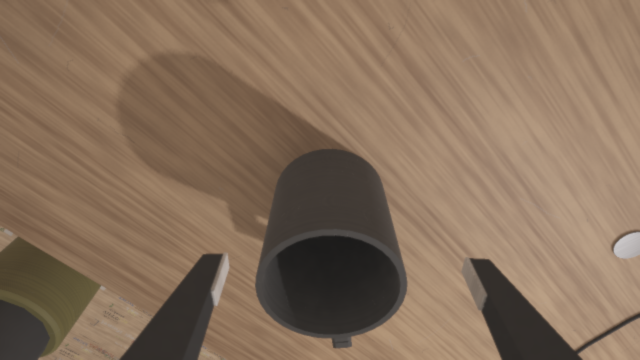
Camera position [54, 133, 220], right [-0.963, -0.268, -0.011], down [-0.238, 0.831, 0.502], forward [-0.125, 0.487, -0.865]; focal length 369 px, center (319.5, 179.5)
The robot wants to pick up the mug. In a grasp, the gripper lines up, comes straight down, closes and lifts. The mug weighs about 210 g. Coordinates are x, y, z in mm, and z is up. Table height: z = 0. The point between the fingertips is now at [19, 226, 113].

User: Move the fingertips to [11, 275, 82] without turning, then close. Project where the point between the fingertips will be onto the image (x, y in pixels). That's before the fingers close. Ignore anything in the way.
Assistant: [329, 292]

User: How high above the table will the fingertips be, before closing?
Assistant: 82 mm

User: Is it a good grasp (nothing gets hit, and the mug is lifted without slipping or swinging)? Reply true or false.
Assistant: true

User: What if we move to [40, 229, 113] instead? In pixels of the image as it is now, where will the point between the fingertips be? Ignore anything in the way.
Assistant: [292, 256]
